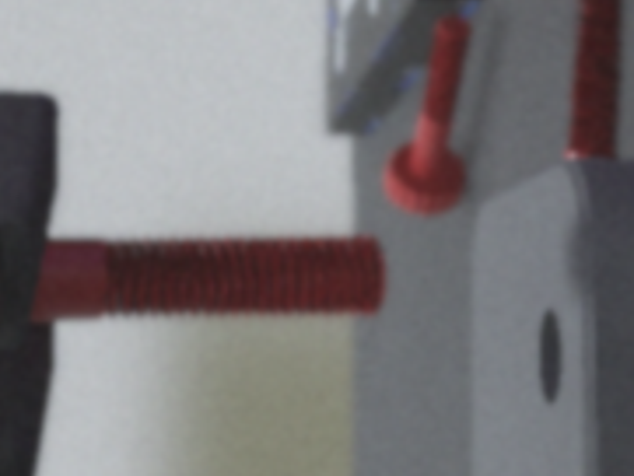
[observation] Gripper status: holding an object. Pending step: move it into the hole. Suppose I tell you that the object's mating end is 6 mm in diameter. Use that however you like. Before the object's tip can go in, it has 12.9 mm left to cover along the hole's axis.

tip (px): (374, 275)
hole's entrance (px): (550, 356)
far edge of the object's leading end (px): (361, 276)
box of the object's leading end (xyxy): [361, 234, 387, 316]
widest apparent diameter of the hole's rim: 97 px
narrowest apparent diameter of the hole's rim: 23 px
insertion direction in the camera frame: [1.00, 0.04, 0.02]
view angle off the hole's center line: 76°
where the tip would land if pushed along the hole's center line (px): (554, 281)
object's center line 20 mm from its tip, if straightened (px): (94, 265)
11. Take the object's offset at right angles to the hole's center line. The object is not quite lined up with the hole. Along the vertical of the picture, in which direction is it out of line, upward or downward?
Upward
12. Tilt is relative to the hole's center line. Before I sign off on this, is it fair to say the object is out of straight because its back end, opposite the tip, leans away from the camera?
No
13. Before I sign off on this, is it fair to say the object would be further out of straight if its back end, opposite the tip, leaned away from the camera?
No
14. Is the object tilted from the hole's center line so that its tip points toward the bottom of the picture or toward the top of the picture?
up
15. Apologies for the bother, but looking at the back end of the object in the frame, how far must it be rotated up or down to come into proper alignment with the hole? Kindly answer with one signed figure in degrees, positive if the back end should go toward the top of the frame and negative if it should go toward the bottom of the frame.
+3°
